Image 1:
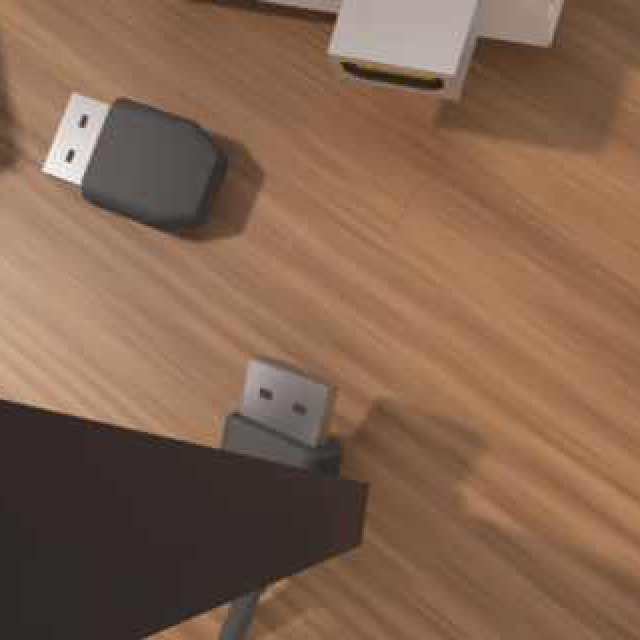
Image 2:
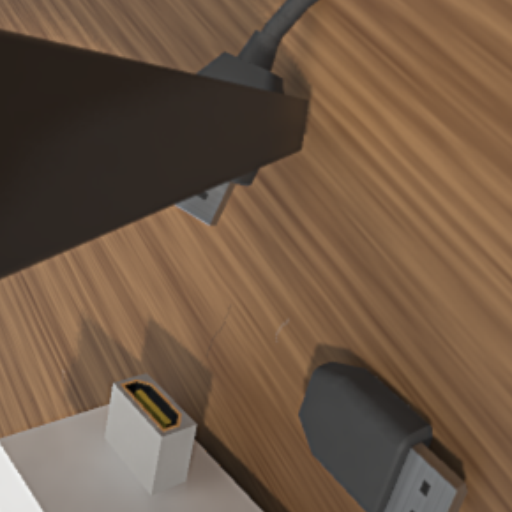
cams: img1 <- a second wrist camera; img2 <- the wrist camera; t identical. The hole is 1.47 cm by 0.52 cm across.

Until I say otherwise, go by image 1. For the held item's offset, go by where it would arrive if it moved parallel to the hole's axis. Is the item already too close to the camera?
Yes

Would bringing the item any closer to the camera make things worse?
Yes

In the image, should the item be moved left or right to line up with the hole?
Right

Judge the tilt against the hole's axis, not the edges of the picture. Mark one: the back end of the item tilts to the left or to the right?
right

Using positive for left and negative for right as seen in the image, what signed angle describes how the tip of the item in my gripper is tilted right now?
4°

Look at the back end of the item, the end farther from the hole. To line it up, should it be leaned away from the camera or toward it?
Toward it

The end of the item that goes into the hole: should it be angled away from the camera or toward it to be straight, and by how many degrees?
Away from the camera, 20°

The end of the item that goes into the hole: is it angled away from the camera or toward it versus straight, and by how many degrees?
Toward the camera, 20°
